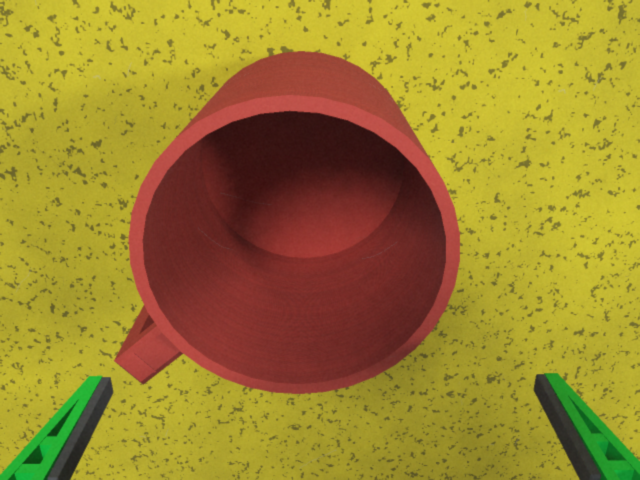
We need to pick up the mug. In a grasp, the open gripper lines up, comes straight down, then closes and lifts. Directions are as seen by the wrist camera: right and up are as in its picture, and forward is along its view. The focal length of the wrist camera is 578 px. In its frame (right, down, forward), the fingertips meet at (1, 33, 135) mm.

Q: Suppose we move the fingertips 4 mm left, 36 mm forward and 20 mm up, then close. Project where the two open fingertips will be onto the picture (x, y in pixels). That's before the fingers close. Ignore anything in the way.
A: (143, 285) and (474, 283)

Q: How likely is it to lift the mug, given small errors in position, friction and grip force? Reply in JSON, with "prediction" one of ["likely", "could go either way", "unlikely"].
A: {"prediction": "likely"}
